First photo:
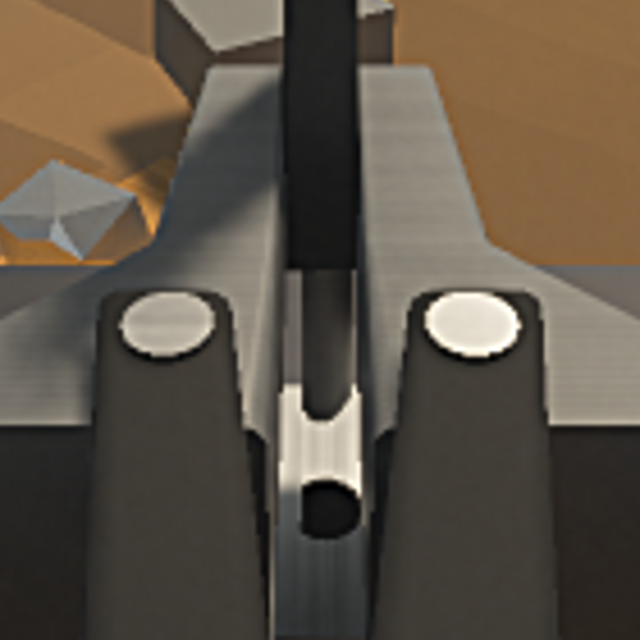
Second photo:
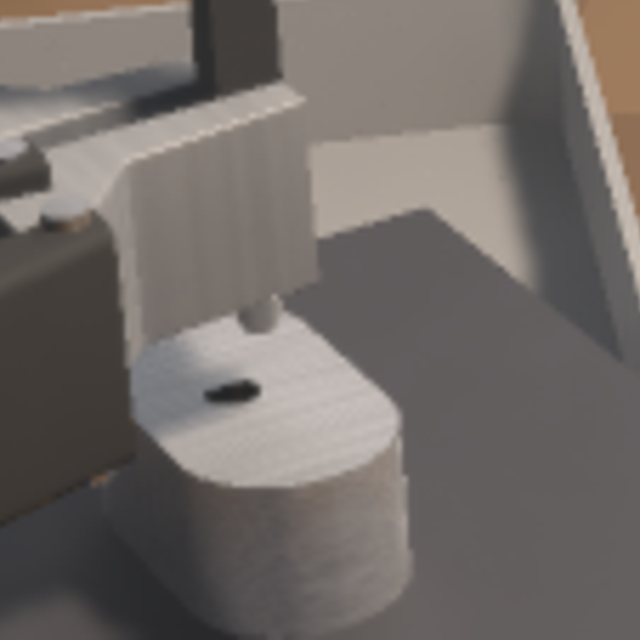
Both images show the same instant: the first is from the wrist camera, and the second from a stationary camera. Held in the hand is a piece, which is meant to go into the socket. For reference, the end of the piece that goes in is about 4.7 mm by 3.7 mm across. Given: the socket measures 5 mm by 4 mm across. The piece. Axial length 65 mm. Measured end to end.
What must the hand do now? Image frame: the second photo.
Roll the piece 2° clockwise, as seen from its top. Move the piece 3 mm left and 2 mm to the near side. Then guide it straight in.

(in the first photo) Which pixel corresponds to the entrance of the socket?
(325, 508)

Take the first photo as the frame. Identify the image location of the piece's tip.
(320, 406)

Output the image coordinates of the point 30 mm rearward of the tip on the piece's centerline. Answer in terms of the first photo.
(320, 39)

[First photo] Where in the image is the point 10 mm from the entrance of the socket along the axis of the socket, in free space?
(325, 394)

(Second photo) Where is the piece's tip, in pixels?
(260, 327)

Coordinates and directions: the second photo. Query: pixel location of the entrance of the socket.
(232, 392)

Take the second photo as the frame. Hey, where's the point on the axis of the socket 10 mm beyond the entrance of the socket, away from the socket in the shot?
(224, 298)

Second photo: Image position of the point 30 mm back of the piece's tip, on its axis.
(235, 42)

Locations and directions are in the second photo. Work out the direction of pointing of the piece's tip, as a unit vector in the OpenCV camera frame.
[0.06, 0.97, 0.25]

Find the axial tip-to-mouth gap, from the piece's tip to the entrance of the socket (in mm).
6 mm

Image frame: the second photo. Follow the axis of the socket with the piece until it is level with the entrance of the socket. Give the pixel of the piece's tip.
(264, 380)

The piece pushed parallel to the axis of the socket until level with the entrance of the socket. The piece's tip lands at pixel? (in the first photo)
(320, 469)
